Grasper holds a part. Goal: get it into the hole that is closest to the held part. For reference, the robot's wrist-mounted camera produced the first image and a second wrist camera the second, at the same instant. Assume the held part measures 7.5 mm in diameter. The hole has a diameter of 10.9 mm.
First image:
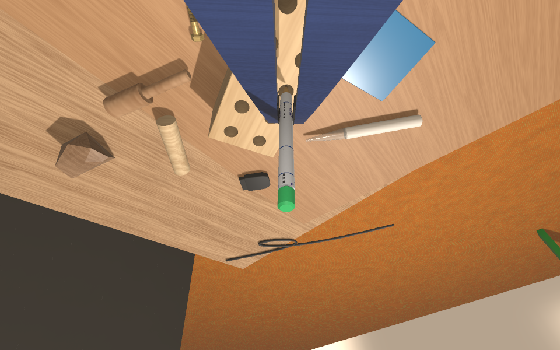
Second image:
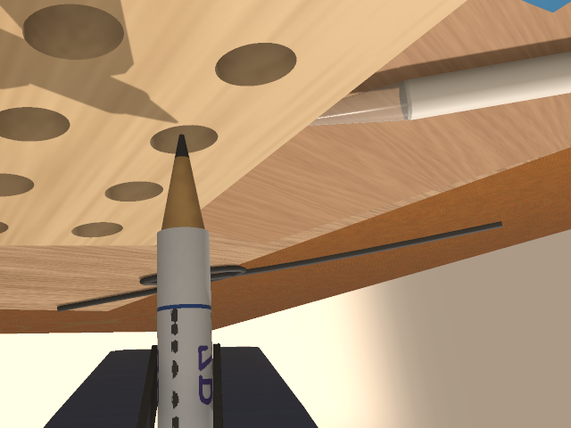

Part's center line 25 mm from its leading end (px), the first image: (286, 106)

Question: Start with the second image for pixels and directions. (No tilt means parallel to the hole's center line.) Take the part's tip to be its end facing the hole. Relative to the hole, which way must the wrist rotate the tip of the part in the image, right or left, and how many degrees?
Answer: Left, 6 degrees
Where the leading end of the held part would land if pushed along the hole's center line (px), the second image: (180, 124)
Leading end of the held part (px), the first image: (286, 85)
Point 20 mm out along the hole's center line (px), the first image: (289, 107)

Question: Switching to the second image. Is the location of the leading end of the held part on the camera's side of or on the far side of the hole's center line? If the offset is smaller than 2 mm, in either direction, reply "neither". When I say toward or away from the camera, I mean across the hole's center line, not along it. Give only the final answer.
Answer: Camera's side
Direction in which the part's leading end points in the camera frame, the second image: [-0.06, -0.96, 0.27]
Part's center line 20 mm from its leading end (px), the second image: (183, 264)

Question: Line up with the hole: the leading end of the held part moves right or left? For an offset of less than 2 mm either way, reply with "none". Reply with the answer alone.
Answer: none
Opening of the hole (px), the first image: (286, 91)
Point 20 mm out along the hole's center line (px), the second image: (198, 260)
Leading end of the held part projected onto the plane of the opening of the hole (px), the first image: (285, 83)

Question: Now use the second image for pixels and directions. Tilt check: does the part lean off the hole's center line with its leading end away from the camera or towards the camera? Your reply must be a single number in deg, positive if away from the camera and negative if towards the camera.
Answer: -2
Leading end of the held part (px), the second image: (181, 135)
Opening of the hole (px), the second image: (184, 140)

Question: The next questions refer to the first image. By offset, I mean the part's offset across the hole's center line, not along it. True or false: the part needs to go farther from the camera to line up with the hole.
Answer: True

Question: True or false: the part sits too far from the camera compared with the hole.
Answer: False
